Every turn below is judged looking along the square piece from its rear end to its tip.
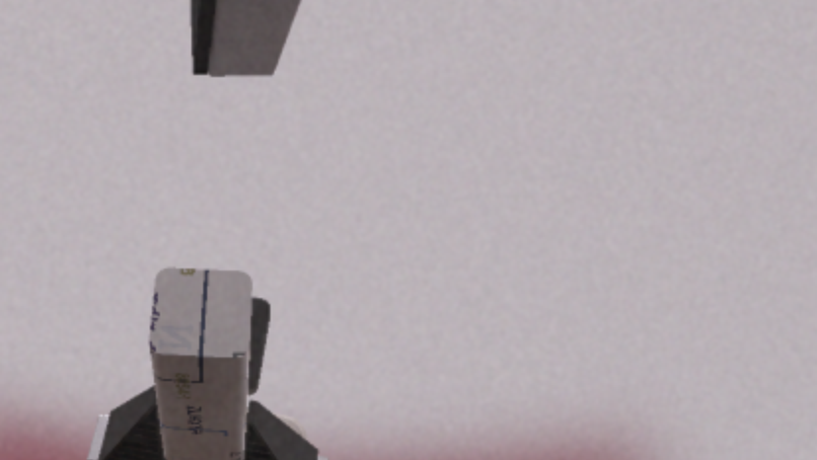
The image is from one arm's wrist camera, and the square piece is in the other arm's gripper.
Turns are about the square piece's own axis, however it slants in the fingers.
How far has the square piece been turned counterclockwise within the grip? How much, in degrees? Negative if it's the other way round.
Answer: -7
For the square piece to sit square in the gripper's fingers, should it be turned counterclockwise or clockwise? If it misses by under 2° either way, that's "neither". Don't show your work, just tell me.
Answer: Counterclockwise
